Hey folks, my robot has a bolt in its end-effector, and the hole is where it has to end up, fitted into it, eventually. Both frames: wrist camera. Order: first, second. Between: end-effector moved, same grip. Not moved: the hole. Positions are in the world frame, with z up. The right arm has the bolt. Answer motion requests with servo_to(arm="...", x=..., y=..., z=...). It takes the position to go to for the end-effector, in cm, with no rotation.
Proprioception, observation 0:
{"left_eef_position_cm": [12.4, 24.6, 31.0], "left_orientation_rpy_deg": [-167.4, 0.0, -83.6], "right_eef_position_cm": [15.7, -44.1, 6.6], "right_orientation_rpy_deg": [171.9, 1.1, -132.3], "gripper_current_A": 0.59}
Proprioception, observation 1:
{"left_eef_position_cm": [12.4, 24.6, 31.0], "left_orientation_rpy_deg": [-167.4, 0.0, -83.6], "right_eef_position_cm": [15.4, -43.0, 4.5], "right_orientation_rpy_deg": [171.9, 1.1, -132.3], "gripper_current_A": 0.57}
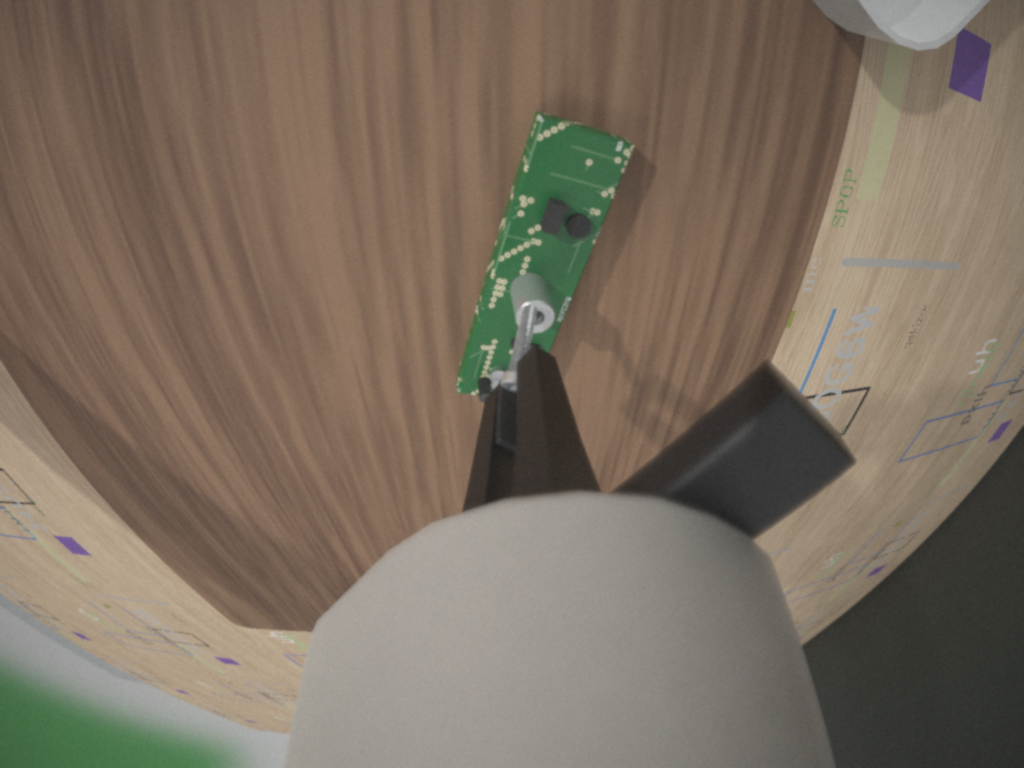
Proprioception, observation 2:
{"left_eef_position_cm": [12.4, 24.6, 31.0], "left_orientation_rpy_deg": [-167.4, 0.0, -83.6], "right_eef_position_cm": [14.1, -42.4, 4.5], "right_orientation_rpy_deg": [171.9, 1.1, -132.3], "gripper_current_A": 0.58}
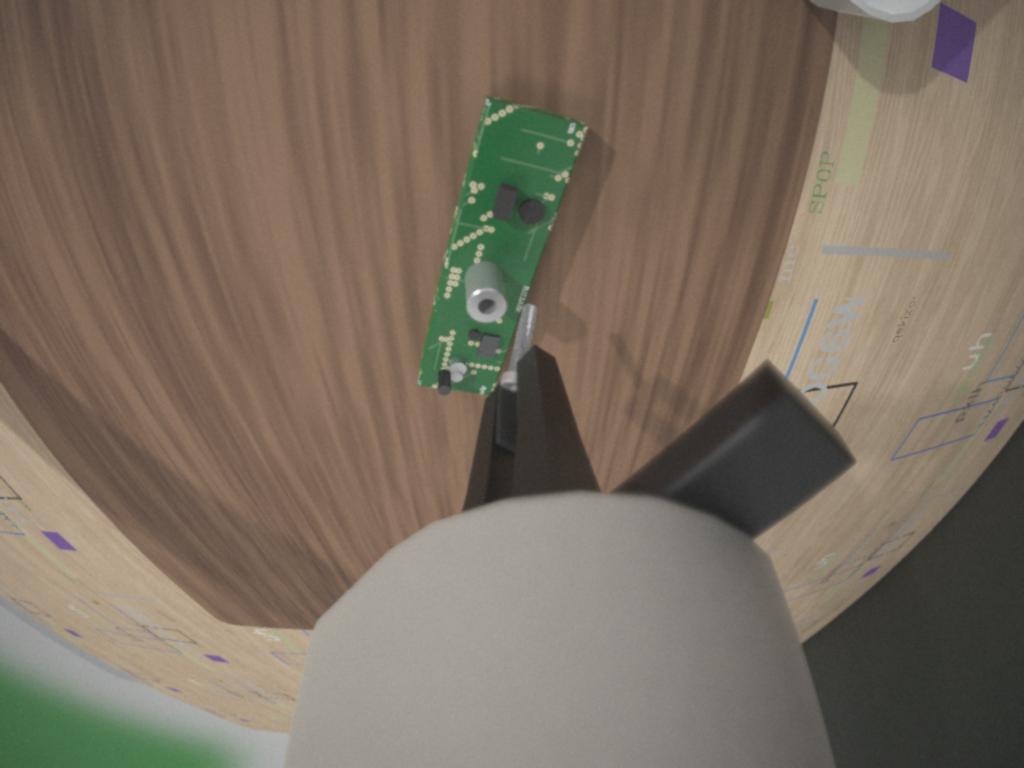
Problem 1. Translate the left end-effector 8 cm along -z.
servo_to(arm="left", x=12.4, y=24.6, z=23.0)
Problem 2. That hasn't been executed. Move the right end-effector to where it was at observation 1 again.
servo_to(arm="right", x=15.4, y=-43.0, z=4.5)
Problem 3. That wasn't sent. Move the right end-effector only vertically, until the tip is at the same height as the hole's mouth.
servo_to(arm="right", x=14.1, y=-42.4, z=4.2)
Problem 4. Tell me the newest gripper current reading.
0.58 A
